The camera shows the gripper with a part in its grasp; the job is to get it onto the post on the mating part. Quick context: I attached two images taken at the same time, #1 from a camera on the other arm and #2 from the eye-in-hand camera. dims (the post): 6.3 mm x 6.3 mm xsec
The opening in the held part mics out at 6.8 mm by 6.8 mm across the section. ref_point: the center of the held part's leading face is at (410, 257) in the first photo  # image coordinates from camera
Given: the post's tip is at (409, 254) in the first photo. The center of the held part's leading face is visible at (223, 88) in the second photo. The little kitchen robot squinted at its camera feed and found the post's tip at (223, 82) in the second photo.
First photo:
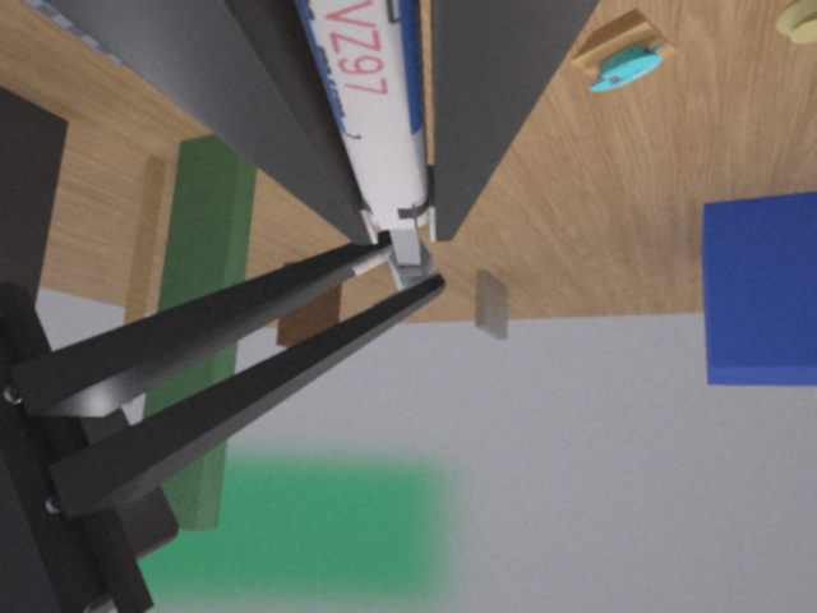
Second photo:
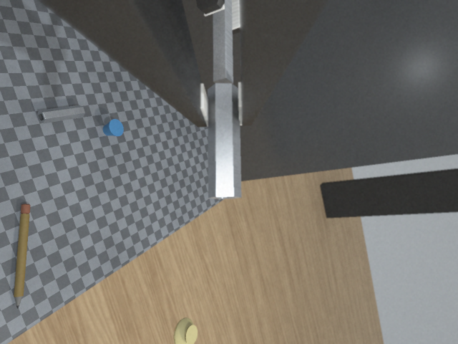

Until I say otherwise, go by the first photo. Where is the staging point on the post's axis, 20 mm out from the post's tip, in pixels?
(412, 271)
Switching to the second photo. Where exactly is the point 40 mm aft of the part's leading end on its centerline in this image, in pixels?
(224, 183)
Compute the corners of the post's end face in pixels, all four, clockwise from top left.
(212, 81), (226, 77), (233, 83), (220, 86)
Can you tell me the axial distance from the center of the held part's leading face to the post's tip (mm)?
3 mm
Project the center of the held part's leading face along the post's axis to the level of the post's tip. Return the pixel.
(223, 82)
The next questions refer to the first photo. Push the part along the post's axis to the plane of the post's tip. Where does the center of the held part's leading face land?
(409, 254)
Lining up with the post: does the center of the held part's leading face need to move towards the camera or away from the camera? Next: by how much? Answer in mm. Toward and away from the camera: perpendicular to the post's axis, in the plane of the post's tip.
0 mm
